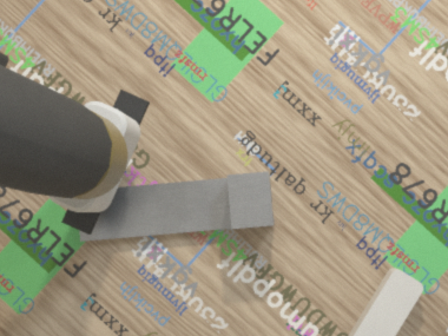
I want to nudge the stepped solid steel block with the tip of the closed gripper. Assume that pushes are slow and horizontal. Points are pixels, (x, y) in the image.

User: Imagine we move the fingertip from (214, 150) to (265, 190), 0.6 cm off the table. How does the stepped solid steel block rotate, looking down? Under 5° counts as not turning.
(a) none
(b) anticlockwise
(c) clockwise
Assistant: c
